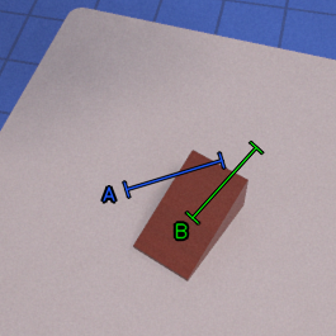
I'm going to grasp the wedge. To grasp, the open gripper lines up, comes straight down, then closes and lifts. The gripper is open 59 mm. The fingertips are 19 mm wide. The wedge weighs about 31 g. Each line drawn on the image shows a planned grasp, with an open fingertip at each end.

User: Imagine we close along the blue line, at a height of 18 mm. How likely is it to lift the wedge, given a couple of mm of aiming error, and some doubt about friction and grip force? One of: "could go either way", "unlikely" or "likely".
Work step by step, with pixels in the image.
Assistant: Open fingertips: (126, 189) and (221, 160)
Way in: clear.
The fingers overlap it by 9 mm from their tips.
They meet a corner or a slope.
That's too steep for friction to hold.
Answer: unlikely
